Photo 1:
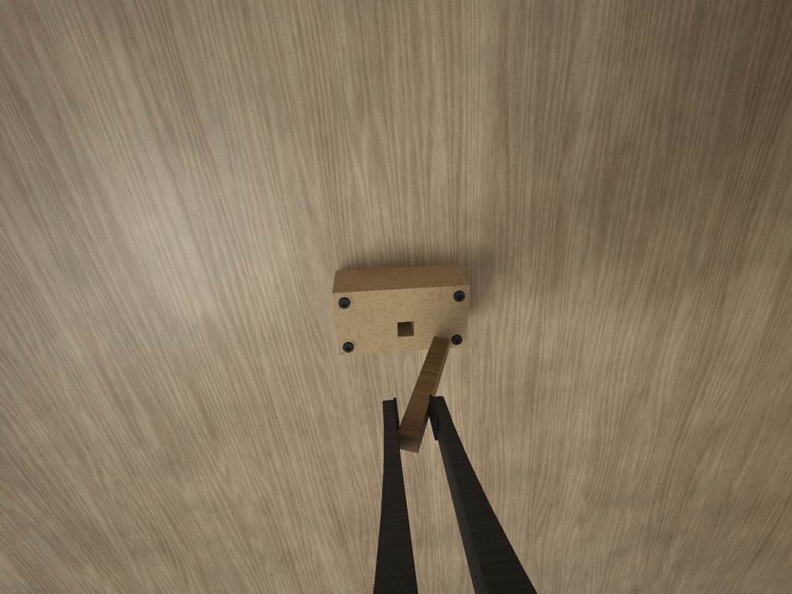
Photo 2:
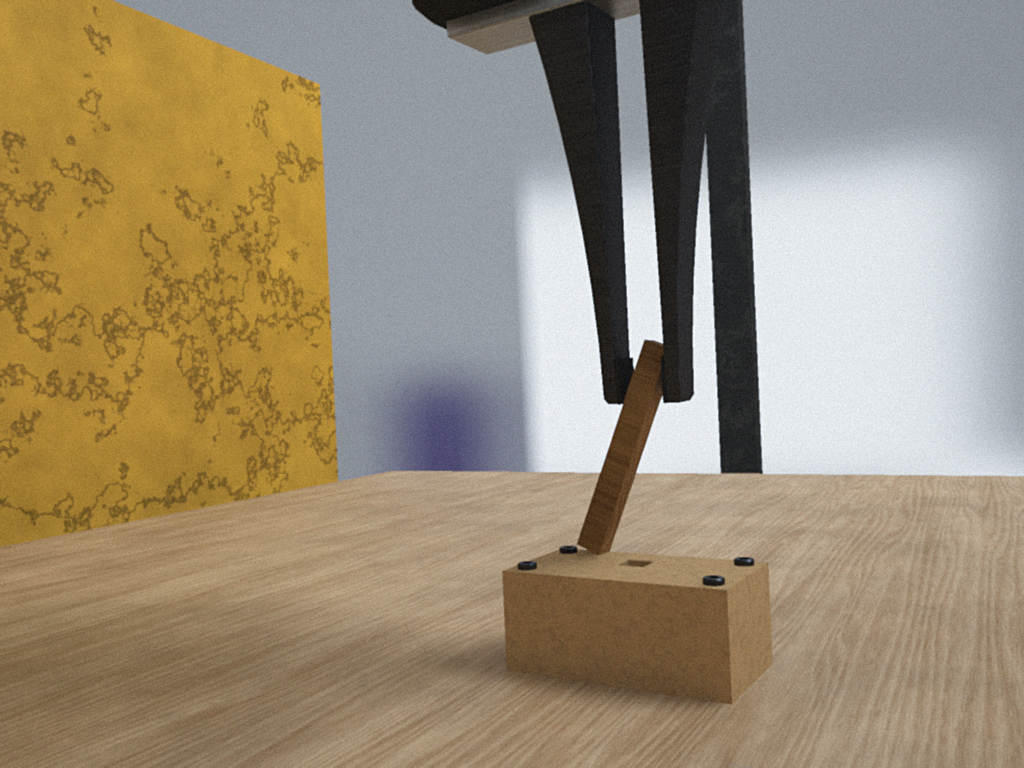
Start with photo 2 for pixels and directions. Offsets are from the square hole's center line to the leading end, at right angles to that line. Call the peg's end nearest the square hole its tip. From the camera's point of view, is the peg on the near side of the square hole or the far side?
The far side.
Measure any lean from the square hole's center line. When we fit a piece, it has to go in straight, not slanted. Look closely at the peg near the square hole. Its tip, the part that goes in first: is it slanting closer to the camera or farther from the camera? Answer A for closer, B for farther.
B
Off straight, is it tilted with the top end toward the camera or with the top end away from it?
Top toward
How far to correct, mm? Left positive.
-12.8 mm
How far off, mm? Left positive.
12.8 mm
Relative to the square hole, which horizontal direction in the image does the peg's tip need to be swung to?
Right
